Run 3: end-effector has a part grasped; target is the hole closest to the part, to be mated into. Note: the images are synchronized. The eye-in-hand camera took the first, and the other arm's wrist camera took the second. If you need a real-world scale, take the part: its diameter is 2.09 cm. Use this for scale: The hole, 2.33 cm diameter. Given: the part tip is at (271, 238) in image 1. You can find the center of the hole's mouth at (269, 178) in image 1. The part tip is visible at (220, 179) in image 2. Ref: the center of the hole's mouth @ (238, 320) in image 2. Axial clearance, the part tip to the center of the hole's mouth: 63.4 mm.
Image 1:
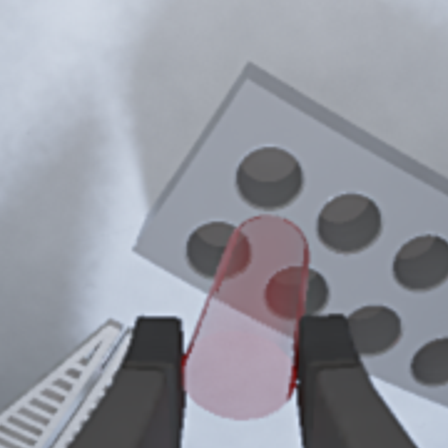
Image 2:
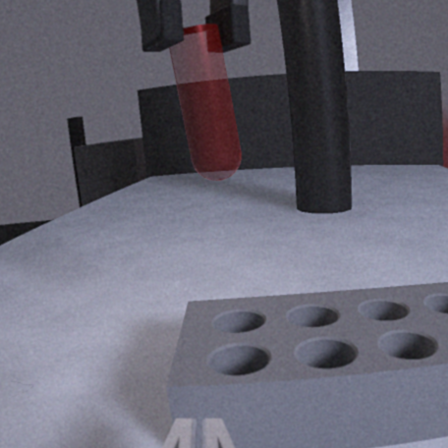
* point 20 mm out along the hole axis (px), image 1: (270, 198)

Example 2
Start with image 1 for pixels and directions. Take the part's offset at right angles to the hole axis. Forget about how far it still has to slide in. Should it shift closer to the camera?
No
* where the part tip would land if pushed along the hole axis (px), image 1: (268, 165)
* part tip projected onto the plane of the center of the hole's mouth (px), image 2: (232, 316)
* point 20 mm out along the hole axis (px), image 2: (235, 279)

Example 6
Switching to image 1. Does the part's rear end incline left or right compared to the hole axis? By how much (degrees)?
6° left

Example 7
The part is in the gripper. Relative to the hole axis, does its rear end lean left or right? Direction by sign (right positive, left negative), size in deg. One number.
-6
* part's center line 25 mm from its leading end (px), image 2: (209, 121)

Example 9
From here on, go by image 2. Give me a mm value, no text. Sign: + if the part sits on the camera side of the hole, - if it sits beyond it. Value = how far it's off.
-4

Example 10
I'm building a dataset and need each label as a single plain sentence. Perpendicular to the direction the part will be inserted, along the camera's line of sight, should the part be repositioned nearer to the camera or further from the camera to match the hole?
It should be repositioned nearer to the camera.
